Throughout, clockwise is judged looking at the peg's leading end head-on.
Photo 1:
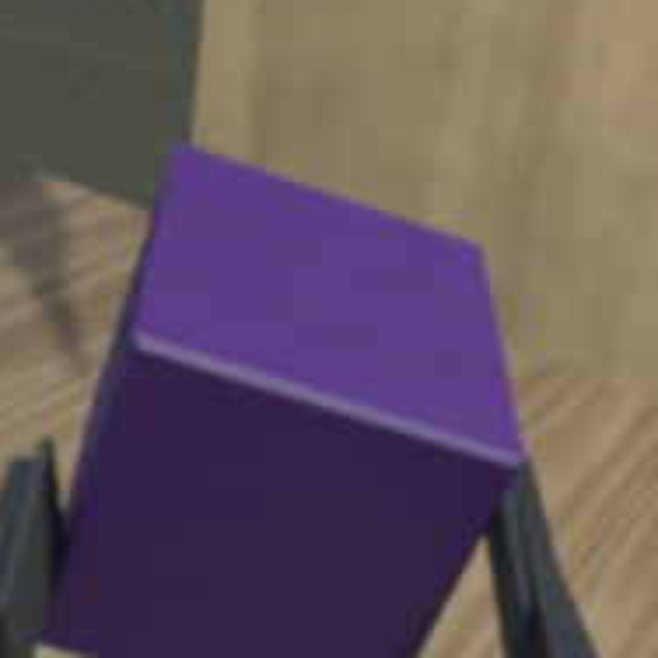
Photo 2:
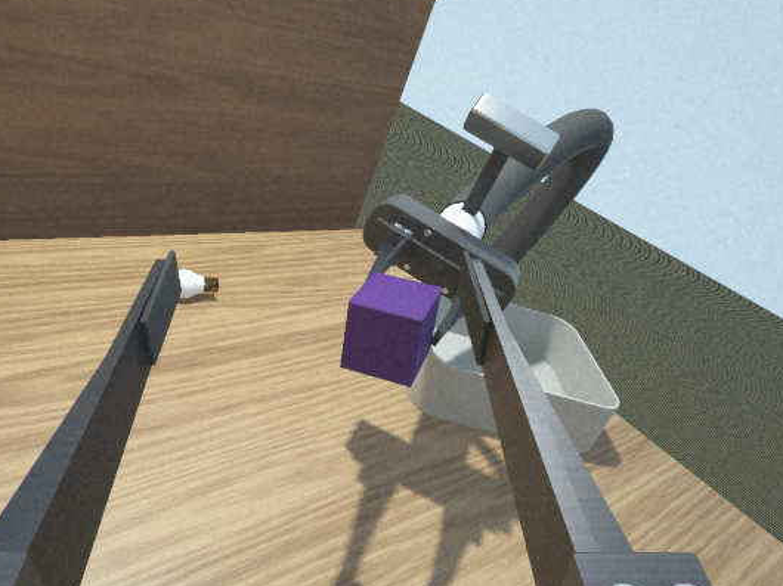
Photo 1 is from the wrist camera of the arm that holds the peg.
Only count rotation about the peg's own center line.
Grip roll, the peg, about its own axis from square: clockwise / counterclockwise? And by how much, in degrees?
counterclockwise, 20°
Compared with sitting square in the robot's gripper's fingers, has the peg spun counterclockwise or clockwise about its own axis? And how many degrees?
counterclockwise, 20°
